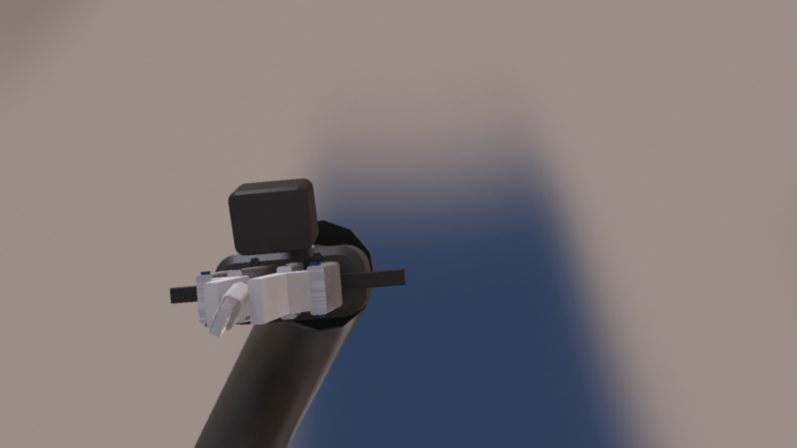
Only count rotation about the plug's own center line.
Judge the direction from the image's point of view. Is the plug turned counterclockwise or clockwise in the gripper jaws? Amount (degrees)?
31 degrees clockwise
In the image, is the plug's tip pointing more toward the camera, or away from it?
toward
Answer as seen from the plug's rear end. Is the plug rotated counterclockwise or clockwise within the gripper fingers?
counterclockwise
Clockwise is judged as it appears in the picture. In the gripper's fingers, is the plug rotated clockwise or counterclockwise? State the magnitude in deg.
31 degrees clockwise
